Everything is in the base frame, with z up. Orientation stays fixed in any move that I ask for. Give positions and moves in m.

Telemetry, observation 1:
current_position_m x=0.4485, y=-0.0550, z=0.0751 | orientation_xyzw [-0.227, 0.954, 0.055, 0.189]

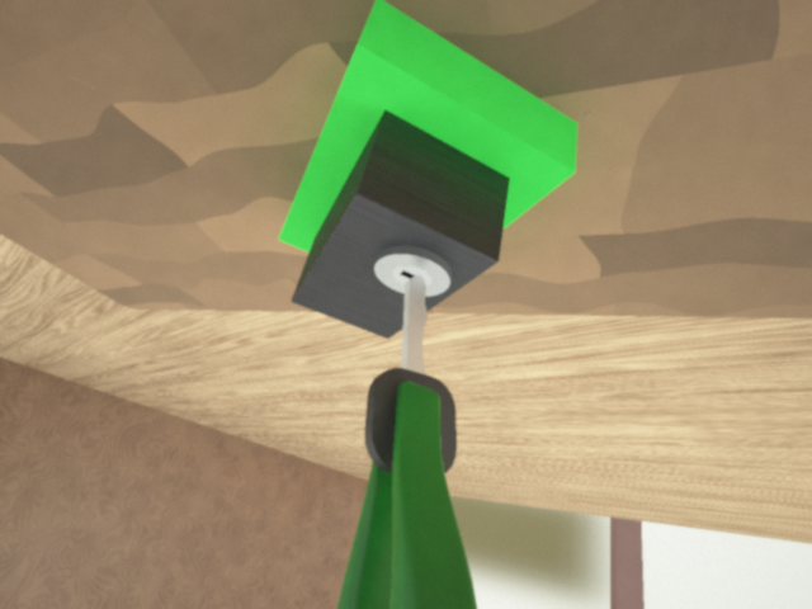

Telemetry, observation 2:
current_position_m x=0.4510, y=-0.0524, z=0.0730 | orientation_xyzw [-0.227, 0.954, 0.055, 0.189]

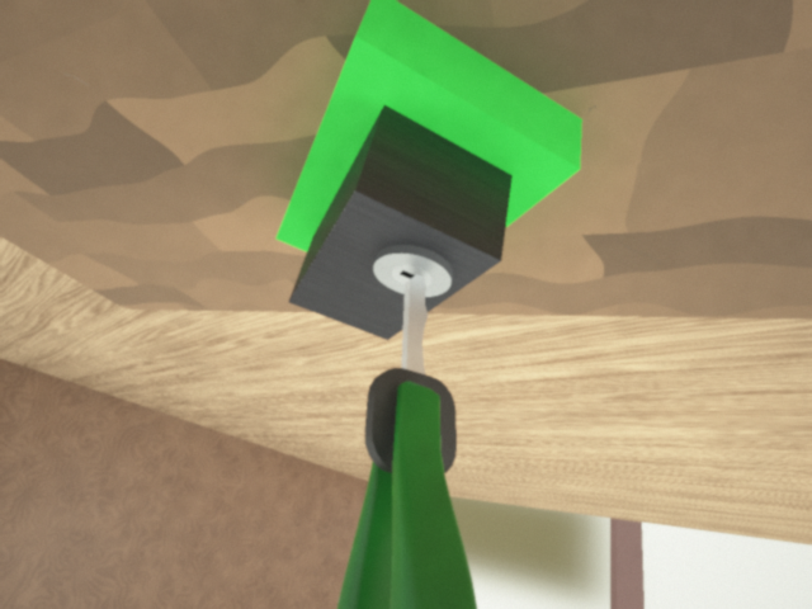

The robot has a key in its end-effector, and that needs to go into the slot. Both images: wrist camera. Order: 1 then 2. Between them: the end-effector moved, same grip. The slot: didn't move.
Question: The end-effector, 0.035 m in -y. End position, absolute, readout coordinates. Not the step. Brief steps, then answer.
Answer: Now at x=0.4510, y=-0.0524, z=0.0730
Move by x=0.0000, y=-0.0350, z=0.0000
x: 0.4510 + 0.0000 = 0.4510
y: -0.0524 - 0.0350 = -0.0874
z: 0.0730 + 0.0000 = 0.0730
Answer: x=0.4510, y=-0.0874, z=0.0730
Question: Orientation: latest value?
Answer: [-0.227, 0.954, 0.055, 0.189]
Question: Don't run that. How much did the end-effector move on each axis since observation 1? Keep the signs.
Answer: x=0.0025, y=0.0026, z=-0.0021
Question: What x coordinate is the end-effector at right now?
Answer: 0.4510 m
